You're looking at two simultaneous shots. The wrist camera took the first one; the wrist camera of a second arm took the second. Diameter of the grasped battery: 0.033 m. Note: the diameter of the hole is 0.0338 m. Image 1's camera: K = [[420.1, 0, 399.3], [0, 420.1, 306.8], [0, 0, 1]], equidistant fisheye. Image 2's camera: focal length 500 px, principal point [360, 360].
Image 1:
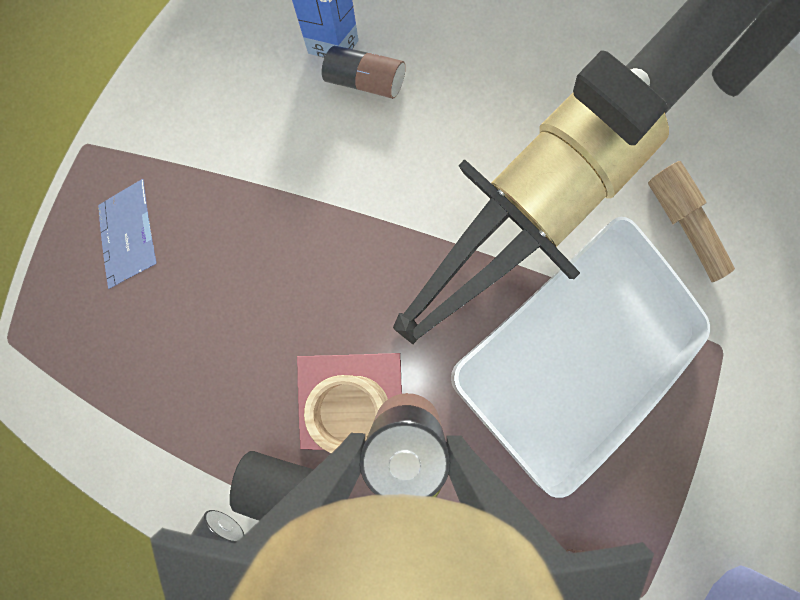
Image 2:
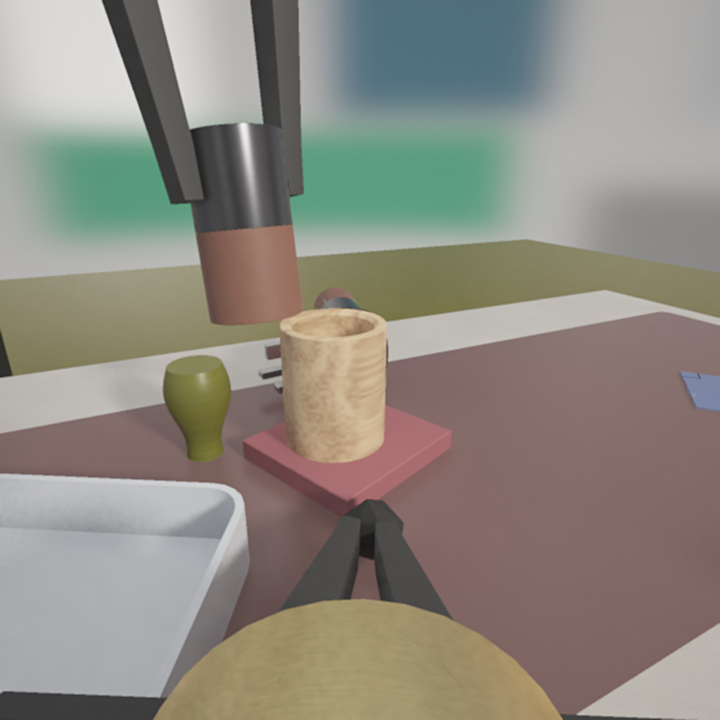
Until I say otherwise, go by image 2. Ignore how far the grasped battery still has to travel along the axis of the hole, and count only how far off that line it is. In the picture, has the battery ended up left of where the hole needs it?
Yes
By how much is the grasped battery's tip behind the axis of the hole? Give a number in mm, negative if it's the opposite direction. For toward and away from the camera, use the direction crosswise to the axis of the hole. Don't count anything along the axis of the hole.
-18.3
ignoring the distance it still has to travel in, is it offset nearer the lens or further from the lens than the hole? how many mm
nearer the lens, 18.3 mm
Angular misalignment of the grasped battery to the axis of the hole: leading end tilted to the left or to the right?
Right
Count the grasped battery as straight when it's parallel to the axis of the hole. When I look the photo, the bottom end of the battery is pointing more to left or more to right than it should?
right
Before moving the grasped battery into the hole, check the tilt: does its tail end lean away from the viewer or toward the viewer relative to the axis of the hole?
Away
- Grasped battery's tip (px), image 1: [407, 424]
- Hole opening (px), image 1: [343, 415]
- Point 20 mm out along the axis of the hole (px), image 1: [337, 419]
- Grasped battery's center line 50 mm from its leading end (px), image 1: [405, 455]
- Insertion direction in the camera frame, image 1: [0.02, 0.17, 0.99]
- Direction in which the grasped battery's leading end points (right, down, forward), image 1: [0.03, 0.04, 1.00]
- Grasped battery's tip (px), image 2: [257, 316]
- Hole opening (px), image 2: [333, 322]
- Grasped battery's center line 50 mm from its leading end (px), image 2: [236, 168]
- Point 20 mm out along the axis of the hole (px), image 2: [332, 273]
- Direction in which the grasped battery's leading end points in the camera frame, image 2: [0.09, 0.96, 0.27]
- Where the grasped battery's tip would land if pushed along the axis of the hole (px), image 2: [259, 339]
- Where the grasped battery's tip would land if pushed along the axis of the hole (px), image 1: [407, 423]
